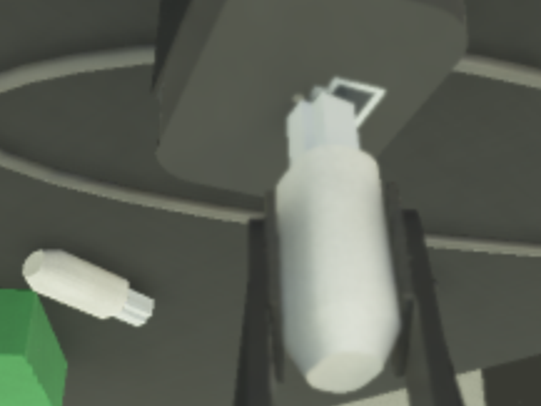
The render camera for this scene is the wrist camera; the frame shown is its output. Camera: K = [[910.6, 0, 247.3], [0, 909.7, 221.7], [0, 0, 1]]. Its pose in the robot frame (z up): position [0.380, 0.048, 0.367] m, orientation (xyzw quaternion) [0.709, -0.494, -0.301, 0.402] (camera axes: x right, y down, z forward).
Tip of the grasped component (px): (320,118)
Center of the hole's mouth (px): (342,107)
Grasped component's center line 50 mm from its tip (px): (343,357)
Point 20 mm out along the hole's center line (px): (345,203)
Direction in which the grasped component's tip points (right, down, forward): [-0.02, -0.77, 0.63]
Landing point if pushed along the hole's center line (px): (320,112)
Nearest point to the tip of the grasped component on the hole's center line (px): (343,113)
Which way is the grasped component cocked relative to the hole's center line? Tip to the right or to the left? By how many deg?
Left, 3.4 degrees
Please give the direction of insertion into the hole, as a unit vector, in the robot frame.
[0.00, 0.00, -1.00]
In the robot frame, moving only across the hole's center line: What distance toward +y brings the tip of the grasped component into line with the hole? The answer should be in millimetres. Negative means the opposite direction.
-3
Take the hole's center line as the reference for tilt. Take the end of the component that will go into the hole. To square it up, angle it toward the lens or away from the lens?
Toward the lens
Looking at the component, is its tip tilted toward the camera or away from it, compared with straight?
away
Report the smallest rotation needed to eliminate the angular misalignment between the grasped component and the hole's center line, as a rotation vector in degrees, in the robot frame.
[1, -10, 0]
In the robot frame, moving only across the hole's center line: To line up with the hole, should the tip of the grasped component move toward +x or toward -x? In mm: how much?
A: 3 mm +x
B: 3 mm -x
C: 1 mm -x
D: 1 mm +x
A
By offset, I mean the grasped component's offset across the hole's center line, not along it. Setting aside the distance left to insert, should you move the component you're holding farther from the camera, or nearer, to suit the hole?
Nearer
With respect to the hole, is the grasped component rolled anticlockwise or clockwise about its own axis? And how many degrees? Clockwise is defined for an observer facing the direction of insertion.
Clockwise, 8.2 degrees
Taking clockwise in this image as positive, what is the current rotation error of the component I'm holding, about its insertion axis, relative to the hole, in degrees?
+8.2°
